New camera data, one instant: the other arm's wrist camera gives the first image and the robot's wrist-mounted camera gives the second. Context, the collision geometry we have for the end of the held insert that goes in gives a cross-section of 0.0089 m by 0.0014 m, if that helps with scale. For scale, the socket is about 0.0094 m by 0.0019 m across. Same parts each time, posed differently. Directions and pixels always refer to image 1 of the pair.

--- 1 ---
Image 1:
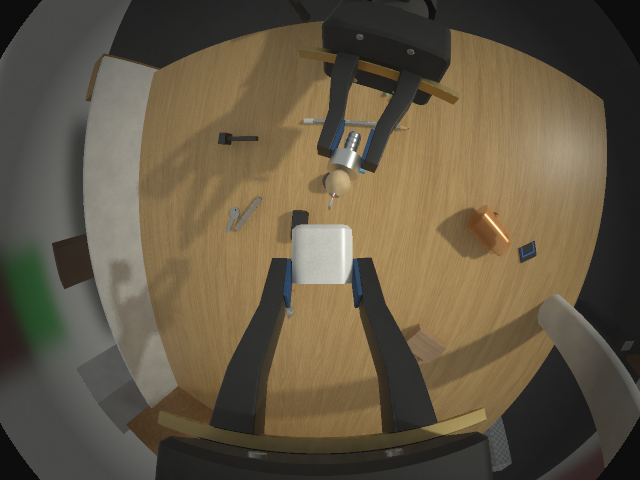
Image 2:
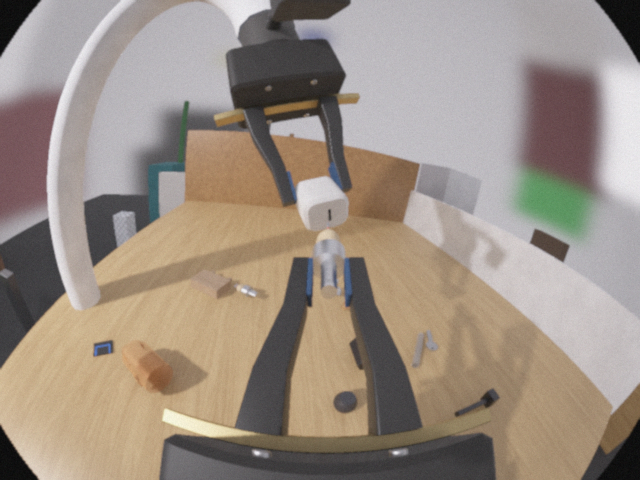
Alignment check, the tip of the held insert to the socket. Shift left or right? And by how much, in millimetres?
5.0 mm left
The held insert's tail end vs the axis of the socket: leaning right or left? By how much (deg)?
20° right
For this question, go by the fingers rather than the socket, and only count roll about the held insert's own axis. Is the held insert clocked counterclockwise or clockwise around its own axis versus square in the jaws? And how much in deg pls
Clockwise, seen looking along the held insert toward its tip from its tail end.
0°
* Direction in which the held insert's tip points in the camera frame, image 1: [-0.34, 0.94, -0.05]

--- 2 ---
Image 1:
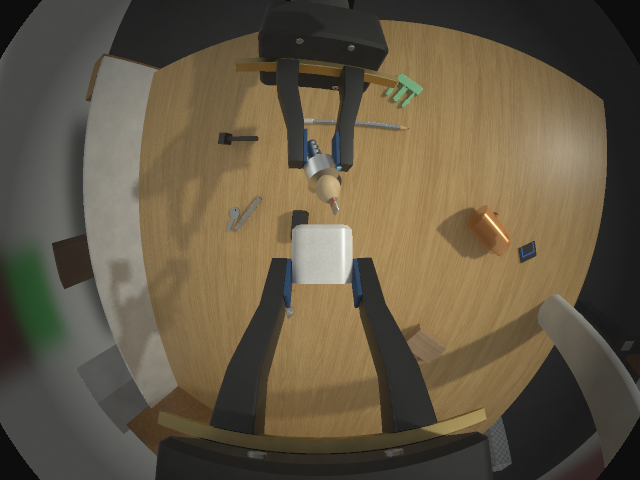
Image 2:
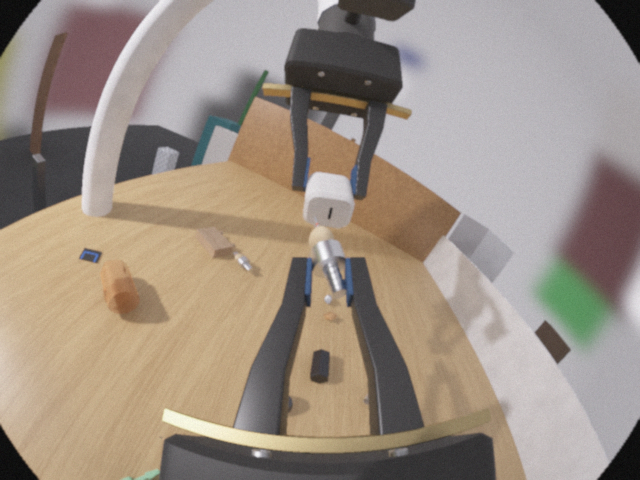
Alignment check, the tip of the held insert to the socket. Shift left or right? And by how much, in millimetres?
8.8 mm left
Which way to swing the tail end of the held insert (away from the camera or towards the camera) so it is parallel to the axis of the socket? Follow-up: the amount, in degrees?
9° towards
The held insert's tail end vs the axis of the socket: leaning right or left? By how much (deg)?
18° left
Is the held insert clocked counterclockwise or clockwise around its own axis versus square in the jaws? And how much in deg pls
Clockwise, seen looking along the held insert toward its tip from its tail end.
2° clockwise
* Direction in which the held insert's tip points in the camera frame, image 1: [0.31, 0.93, -0.22]

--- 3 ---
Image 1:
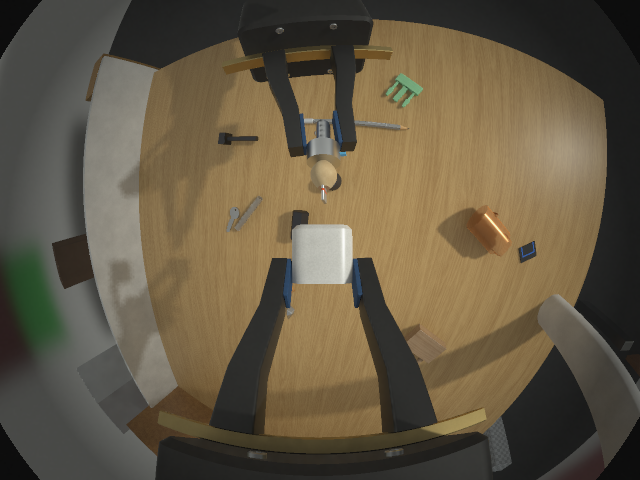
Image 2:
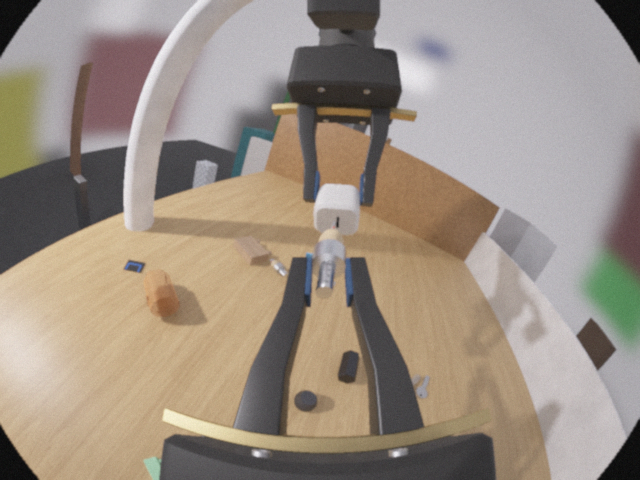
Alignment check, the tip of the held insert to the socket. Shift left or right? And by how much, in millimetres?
2.3 mm left
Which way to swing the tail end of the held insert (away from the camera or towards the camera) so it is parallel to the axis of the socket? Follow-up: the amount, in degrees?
2° towards
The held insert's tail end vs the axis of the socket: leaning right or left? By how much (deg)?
0°
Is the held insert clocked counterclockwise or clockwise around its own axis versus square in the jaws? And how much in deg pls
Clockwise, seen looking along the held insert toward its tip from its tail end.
11° clockwise
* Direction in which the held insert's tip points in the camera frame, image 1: [0.00, 0.99, -0.10]

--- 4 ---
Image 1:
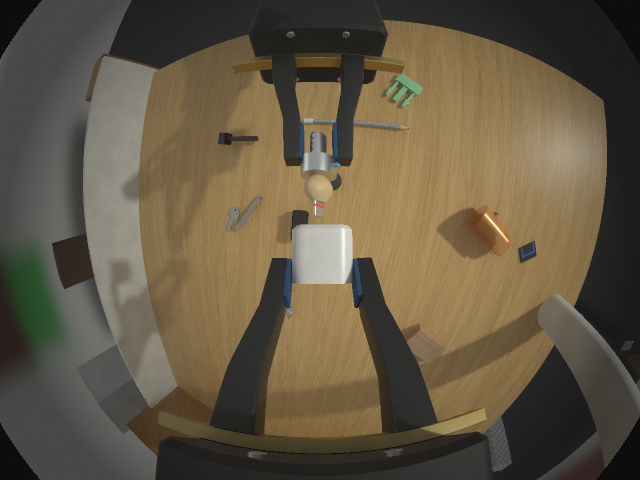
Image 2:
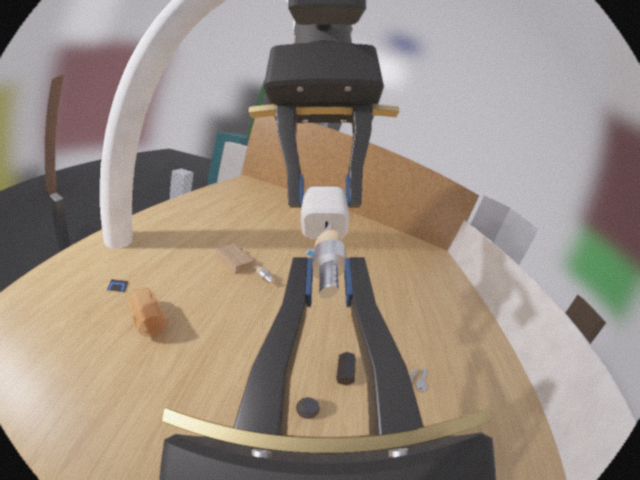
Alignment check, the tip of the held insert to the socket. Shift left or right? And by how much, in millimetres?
0.6 mm right
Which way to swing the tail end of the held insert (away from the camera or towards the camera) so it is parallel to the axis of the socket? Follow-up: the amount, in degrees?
0°
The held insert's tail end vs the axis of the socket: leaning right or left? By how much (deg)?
0°
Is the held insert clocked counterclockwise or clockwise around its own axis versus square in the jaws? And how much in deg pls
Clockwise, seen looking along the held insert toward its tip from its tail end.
31° clockwise
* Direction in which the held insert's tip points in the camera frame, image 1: [0.00, 1.00, -0.06]
